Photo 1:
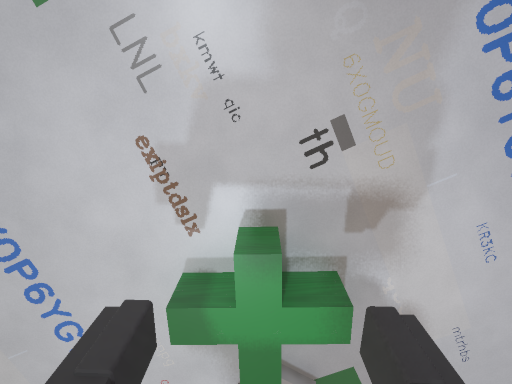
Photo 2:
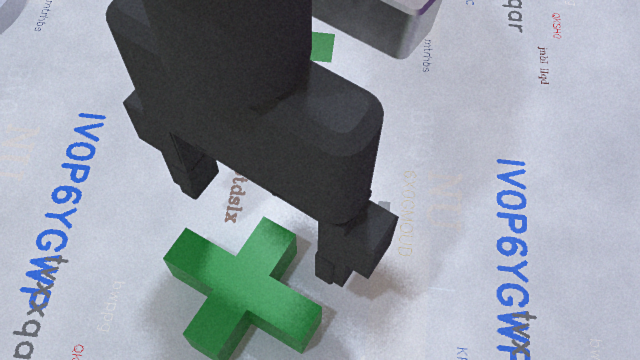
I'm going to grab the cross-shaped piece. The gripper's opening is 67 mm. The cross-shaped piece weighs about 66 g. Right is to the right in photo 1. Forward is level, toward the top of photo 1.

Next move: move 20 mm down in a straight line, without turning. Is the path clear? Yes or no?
Yes
